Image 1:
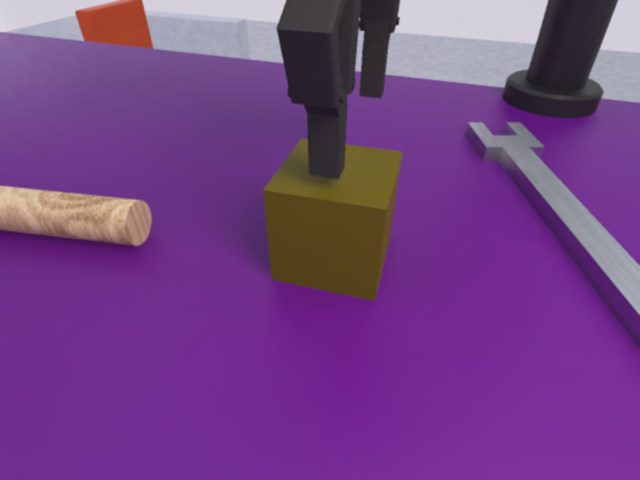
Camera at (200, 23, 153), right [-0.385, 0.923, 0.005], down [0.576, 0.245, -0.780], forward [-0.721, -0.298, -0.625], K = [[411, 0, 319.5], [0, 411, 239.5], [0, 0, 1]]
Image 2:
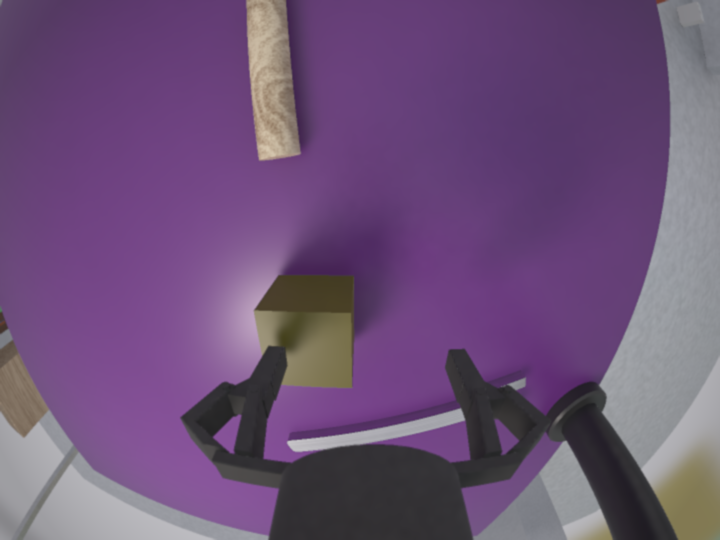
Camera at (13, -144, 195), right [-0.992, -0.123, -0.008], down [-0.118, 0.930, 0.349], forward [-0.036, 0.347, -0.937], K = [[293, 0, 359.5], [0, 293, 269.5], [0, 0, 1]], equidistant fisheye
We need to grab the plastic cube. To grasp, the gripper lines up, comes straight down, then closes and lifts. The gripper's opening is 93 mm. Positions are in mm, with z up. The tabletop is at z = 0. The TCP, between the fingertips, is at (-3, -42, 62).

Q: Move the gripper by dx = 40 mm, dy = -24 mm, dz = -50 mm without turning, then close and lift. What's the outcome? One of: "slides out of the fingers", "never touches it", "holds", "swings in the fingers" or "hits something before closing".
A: holds

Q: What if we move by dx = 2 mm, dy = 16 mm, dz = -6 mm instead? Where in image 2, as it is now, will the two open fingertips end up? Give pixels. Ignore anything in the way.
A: (285, 369) and (433, 372)

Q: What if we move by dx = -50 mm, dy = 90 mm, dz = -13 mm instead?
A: (355, 440) and (467, 434)

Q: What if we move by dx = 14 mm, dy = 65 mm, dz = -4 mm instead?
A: (270, 418) and (400, 424)

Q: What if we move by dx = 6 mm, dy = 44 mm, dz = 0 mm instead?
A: (278, 405) and (418, 409)

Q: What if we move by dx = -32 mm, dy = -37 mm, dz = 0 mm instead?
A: (348, 307) and (514, 307)

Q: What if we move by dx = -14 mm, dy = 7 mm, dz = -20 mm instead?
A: (315, 349) and (456, 349)
